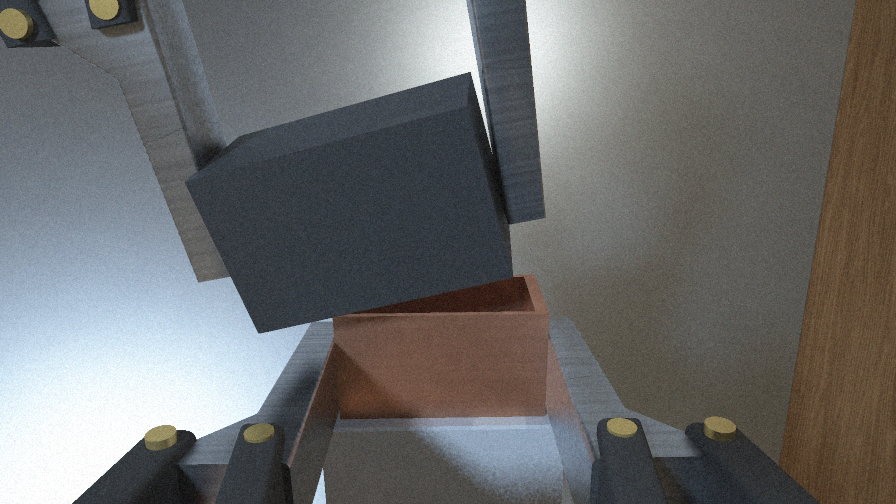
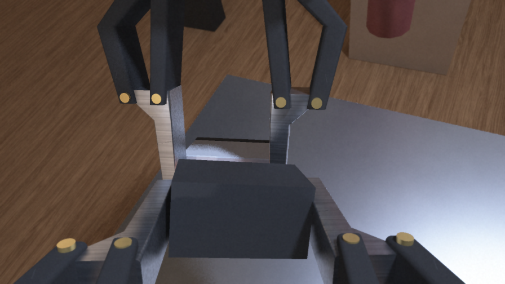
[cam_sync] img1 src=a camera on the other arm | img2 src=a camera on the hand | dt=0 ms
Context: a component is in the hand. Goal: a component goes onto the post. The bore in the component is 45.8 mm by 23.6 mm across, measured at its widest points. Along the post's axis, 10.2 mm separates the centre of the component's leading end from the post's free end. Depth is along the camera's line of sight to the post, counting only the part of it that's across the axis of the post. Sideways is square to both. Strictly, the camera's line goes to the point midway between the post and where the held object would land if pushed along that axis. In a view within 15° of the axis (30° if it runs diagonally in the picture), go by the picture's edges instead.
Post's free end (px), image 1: (441, 294)
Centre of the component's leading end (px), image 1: (391, 272)
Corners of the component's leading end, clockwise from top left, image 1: (296, 267), (508, 217), (513, 278), (258, 334)
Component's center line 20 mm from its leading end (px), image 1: (358, 181)
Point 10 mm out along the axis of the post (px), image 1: (440, 252)
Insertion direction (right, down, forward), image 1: [0.01, 0.95, 0.32]
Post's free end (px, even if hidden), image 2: (219, 206)
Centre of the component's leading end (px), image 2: (235, 192)
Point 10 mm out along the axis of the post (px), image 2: (214, 216)
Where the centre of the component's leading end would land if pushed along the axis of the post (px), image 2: (239, 182)
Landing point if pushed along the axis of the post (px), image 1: (393, 318)
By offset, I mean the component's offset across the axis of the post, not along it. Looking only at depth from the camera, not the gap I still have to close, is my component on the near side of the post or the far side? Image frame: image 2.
It's on the near side.
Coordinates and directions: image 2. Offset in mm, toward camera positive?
15.7 mm
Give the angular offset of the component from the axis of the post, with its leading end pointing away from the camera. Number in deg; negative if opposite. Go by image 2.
12
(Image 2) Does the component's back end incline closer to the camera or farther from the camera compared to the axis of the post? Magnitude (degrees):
12° closer
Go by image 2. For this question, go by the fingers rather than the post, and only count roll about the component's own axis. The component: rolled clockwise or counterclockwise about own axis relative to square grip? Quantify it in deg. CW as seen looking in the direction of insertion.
5° clockwise
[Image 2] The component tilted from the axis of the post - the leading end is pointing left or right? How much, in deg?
11° left
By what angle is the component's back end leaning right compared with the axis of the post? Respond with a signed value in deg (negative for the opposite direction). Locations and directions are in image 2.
11
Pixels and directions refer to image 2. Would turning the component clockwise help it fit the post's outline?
No.
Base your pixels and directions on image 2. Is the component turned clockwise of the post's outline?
Yes.
